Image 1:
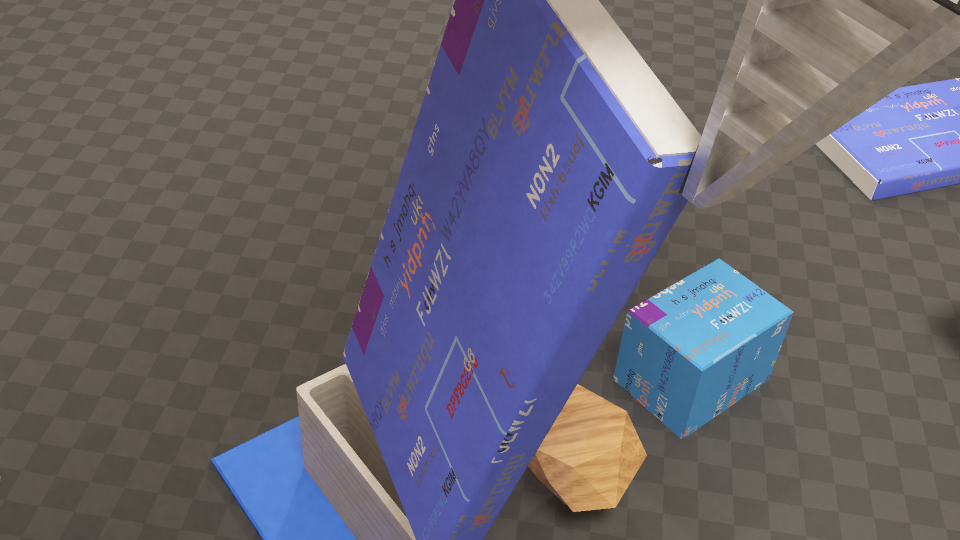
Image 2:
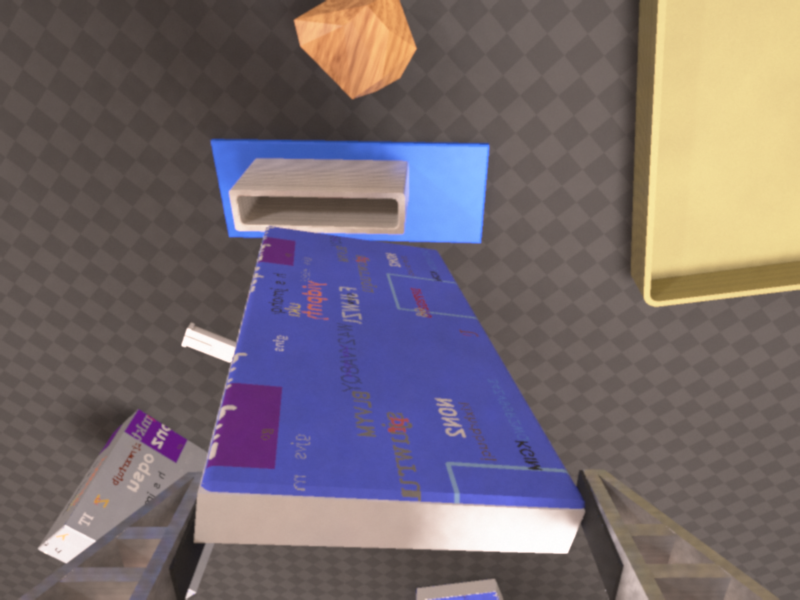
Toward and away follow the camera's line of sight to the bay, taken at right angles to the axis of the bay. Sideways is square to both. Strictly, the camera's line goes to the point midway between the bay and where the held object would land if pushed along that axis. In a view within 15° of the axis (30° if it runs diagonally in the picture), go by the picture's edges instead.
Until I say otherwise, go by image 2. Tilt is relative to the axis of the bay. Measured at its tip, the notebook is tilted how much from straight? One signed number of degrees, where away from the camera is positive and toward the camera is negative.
+12°

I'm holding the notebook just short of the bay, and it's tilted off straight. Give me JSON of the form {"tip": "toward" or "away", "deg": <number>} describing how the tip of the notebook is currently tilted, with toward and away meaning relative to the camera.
{"tip": "away", "deg": 12}

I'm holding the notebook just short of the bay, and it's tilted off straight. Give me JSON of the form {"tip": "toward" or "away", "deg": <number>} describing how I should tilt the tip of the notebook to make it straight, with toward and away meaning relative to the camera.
{"tip": "toward", "deg": 12}

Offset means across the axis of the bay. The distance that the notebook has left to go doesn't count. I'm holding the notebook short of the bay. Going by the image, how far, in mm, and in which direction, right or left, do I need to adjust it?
16.2 mm, left

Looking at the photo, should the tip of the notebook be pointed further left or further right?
It should be pointed further right.

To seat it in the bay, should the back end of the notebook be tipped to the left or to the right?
left

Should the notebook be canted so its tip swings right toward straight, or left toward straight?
Right

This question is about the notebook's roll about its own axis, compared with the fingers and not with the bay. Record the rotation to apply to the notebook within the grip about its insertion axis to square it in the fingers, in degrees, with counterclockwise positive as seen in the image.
+11°

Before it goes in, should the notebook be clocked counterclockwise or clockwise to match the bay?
counterclockwise

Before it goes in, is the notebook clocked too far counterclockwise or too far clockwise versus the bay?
clockwise

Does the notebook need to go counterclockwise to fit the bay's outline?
Yes
